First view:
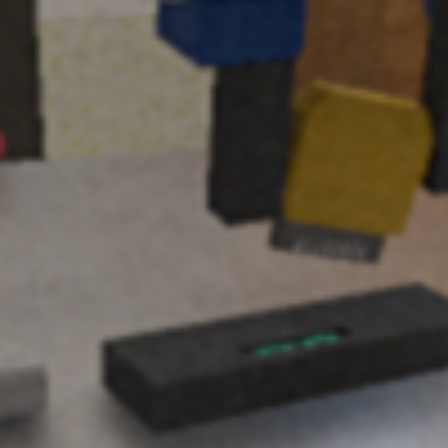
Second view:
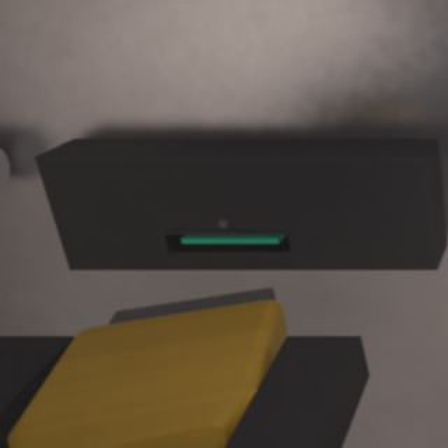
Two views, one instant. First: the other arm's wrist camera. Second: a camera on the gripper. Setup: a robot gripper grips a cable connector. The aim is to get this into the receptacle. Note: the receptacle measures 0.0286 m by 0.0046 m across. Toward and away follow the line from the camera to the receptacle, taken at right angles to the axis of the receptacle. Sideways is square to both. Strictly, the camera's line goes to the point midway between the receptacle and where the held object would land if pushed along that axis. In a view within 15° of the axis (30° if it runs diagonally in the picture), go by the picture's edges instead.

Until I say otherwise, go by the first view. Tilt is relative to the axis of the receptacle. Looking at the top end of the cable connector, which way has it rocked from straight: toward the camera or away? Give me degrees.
Away from the camera, 6°

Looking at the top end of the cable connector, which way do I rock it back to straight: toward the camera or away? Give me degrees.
Toward the camera, 6°

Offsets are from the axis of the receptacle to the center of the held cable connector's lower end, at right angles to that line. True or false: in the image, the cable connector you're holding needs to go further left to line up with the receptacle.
True

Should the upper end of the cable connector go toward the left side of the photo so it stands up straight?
Yes
